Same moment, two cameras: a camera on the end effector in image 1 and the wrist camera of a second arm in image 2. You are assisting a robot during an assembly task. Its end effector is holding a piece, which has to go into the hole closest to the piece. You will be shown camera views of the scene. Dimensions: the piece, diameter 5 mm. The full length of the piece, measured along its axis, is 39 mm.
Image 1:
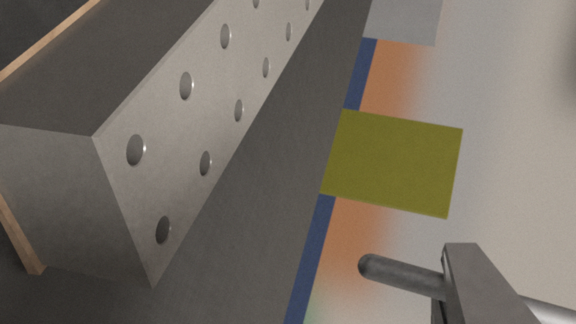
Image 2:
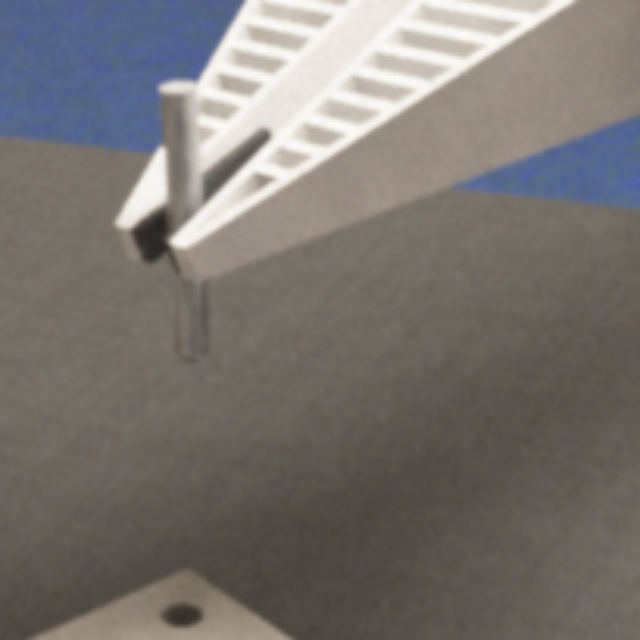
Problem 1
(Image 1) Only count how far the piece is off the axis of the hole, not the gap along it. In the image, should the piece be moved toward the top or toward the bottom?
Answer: Bottom
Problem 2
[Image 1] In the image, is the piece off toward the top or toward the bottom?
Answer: Top
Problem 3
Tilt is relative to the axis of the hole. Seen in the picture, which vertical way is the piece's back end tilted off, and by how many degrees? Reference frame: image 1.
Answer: Down, 5.4°
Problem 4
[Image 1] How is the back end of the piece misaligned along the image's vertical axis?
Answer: Tilted down
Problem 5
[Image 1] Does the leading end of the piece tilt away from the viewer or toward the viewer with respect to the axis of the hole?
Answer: Toward
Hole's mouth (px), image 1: (163, 230)
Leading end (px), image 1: (358, 262)
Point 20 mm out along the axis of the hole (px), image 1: (247, 245)
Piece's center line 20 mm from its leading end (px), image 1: (462, 292)
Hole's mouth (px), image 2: (182, 614)
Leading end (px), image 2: (193, 360)
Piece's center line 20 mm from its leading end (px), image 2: (185, 225)
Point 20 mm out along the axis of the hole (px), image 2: (180, 501)
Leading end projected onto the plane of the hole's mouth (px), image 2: (196, 619)
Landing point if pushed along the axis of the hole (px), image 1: (159, 226)
